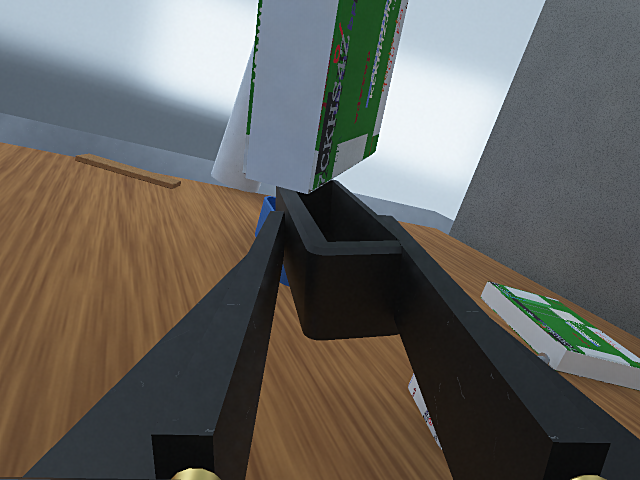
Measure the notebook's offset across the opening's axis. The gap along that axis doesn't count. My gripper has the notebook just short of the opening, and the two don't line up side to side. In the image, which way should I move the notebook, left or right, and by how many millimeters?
Right, 2.9 mm
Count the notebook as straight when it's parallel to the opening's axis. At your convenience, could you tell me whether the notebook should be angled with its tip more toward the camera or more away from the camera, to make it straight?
Toward
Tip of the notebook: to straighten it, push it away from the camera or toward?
Toward
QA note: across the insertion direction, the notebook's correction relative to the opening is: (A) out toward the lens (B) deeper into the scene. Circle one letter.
B
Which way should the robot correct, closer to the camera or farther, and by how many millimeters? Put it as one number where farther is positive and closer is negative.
+3.8 mm
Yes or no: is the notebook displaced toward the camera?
Yes
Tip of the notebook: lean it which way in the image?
Right
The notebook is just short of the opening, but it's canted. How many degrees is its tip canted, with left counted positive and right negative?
+7°
